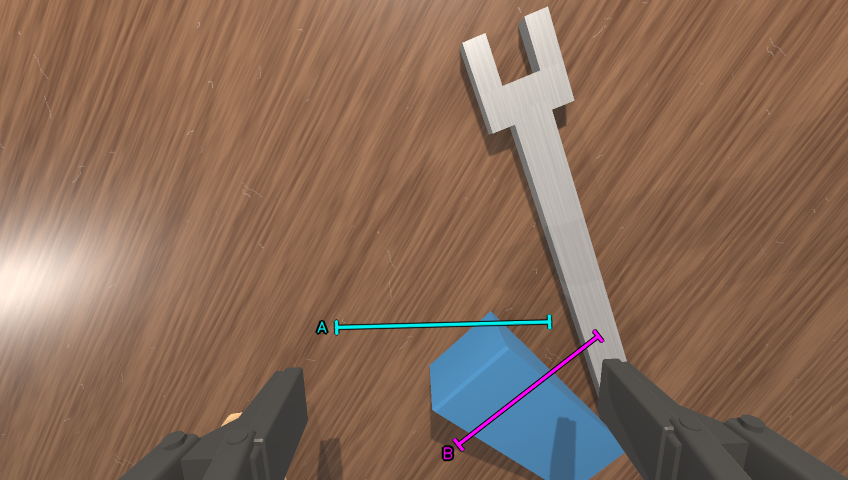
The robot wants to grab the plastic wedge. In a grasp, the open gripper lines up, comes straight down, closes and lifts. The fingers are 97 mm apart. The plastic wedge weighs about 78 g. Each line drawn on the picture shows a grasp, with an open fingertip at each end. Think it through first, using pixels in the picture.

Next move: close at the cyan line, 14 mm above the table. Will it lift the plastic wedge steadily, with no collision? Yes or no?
Open fingertips: (336, 327) and (549, 321)
Way in: clear.
The fingers overlap it by 19 mm from their tips.
They only catch its edge, so the first finger pushes it aside.
Answer: No
